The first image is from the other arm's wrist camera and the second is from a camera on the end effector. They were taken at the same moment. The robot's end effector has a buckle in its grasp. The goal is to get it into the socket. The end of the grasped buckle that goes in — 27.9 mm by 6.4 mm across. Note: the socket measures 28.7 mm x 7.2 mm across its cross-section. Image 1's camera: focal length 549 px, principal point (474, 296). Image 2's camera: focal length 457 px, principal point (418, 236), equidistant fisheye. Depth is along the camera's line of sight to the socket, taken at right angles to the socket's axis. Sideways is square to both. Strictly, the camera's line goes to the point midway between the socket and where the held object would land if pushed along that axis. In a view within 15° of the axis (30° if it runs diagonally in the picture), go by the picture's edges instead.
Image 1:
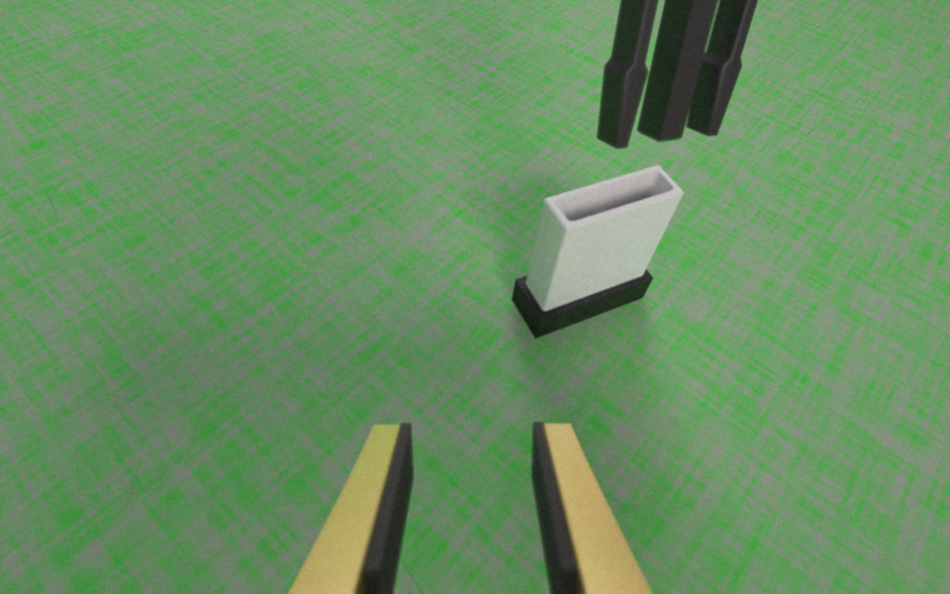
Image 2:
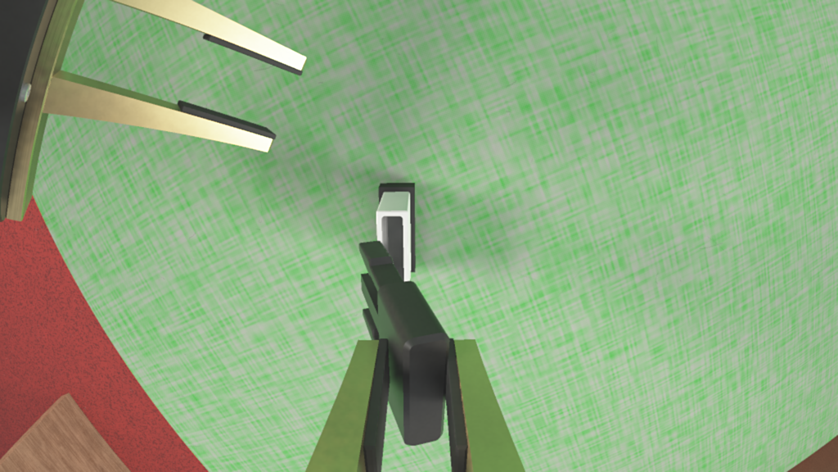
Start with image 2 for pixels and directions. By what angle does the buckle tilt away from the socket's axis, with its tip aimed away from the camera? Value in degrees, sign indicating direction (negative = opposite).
-4
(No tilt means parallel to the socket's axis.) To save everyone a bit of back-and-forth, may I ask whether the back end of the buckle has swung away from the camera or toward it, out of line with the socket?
Away
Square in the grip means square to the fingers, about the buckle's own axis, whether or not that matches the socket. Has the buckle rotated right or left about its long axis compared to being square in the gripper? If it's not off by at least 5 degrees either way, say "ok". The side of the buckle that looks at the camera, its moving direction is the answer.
ok
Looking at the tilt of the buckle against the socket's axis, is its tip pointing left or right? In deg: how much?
Left, 19 degrees
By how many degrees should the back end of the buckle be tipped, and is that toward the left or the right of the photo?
19°, toward the left.
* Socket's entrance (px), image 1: (615, 194)
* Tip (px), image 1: (658, 136)
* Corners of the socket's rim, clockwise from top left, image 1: (553, 200), (657, 169), (675, 189), (569, 222)
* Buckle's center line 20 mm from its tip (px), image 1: (686, 21)
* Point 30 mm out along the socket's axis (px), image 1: (659, 73)
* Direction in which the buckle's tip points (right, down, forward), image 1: [-0.05, 0.82, 0.57]
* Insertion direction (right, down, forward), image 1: [-0.06, 0.58, 0.81]
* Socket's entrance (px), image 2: (393, 257)
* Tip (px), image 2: (371, 279)
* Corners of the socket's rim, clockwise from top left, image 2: (381, 215), (403, 215), (404, 295), (383, 296)
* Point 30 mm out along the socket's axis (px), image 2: (387, 294)
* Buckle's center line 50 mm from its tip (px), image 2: (425, 395)
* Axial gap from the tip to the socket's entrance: 20 mm
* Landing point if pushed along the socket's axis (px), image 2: (377, 256)
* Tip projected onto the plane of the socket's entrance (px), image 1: (628, 210)
